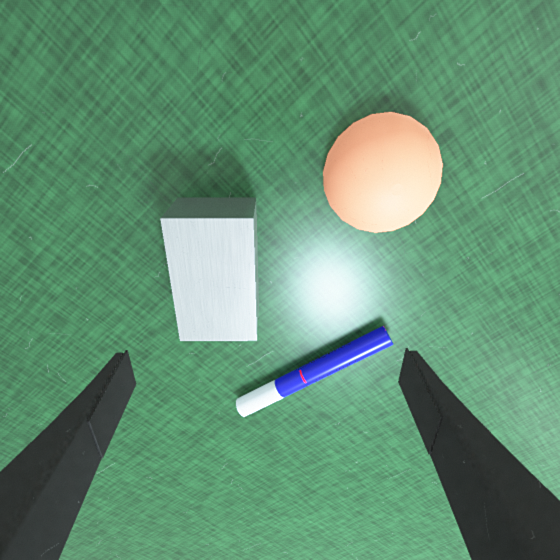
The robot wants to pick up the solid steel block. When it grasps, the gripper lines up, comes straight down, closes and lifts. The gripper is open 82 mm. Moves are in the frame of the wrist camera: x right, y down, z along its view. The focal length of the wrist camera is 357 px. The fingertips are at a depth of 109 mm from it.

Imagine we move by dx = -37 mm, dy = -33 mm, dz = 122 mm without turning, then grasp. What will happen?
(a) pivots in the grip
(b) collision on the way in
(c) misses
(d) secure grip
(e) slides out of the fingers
d

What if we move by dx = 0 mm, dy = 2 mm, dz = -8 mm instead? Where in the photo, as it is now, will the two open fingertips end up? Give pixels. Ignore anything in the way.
[121, 379] and [410, 377]

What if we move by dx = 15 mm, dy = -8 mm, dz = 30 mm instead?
[203, 327] and [413, 326]

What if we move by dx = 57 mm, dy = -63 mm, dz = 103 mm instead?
[300, 218] and [438, 218]

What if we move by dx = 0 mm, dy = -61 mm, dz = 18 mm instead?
[153, 180] and [384, 181]

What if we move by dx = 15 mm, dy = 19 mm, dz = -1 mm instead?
[179, 432] and [450, 429]

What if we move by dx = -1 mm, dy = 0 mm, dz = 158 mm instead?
[218, 315] and [328, 314]

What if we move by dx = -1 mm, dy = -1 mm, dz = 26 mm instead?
[158, 348] and [376, 347]
